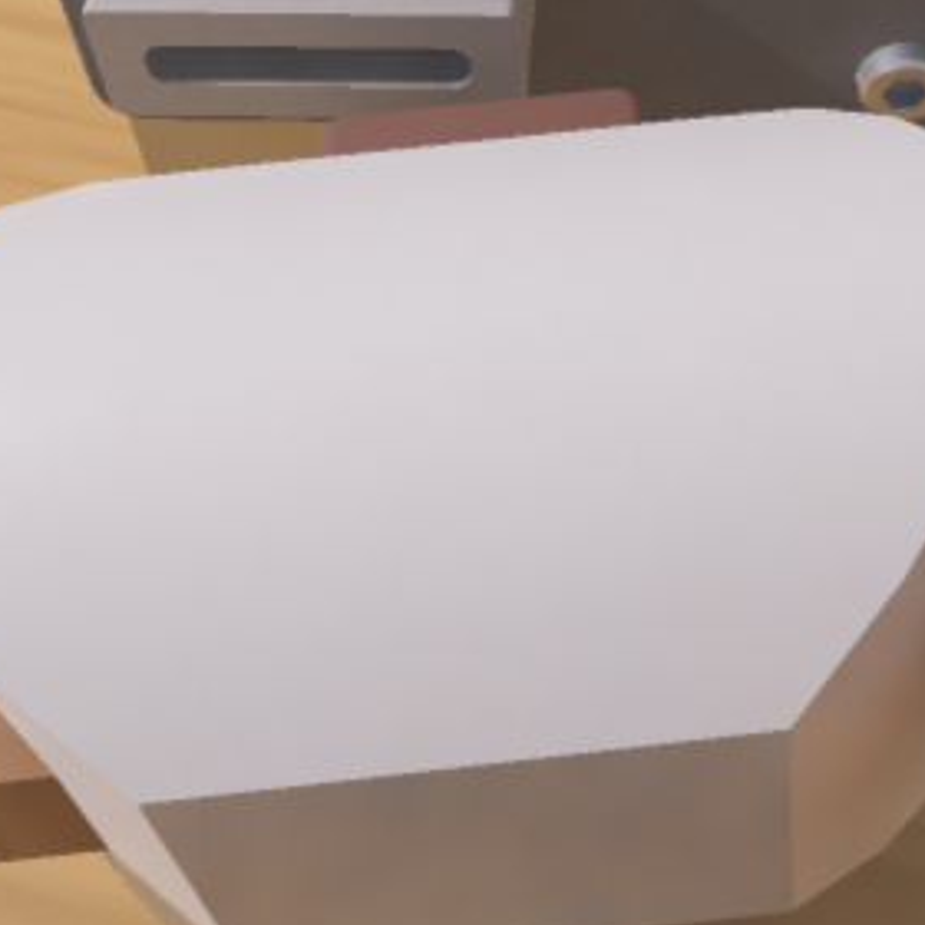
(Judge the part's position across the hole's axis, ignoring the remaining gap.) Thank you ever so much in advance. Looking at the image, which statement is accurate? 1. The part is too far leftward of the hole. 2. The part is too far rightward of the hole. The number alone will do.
2
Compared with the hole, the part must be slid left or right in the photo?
Left
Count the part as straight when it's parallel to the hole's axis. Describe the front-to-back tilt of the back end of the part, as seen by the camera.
Leaning toward the camera
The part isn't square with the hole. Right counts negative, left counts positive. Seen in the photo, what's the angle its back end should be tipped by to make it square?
5.5°
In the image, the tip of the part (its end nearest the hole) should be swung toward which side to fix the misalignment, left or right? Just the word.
right
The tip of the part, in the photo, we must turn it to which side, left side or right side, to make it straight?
right
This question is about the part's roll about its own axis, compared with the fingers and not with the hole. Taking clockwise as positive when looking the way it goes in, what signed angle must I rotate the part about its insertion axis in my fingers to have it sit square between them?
3.1°
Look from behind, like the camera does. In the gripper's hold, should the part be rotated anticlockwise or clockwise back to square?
It should be rotated clockwise by 3.1 degrees.
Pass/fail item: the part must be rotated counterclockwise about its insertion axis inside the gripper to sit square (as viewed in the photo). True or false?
False
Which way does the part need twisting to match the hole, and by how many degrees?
Clockwise, 3.0°
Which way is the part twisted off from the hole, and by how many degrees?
Counterclockwise, 3.0°
